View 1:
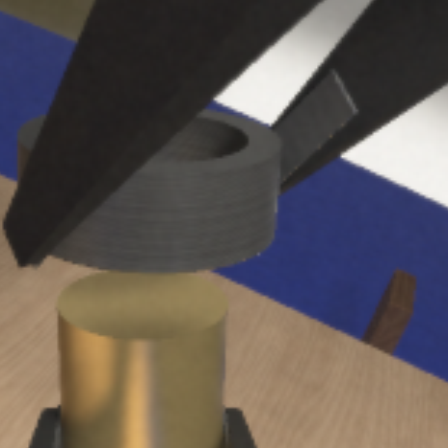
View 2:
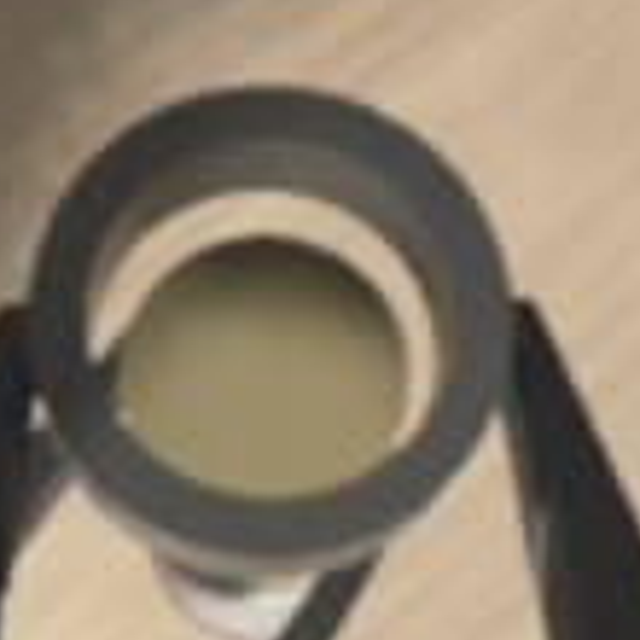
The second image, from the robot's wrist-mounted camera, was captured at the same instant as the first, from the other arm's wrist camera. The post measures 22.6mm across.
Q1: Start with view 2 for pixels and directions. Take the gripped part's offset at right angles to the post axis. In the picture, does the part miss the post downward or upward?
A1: It misses downward in the picture.

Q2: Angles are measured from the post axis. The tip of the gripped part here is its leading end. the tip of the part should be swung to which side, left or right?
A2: right

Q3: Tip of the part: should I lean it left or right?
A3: Right.

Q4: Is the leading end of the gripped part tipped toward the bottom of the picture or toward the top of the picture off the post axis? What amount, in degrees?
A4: 0.1 degrees down
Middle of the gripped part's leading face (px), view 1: (146,225)
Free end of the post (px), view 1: (142,301)
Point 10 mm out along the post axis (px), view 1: (142,230)
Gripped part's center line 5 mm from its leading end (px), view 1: (147,188)
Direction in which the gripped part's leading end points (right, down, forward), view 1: [-0.03, 0.91, 0.41]
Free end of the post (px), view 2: (264,374)
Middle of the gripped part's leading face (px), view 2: (263,354)
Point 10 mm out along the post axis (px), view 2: (265,345)
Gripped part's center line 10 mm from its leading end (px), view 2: (269,321)
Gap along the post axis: 11 mm
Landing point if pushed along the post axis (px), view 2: (263,386)
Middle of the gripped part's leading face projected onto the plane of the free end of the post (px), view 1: (145,304)
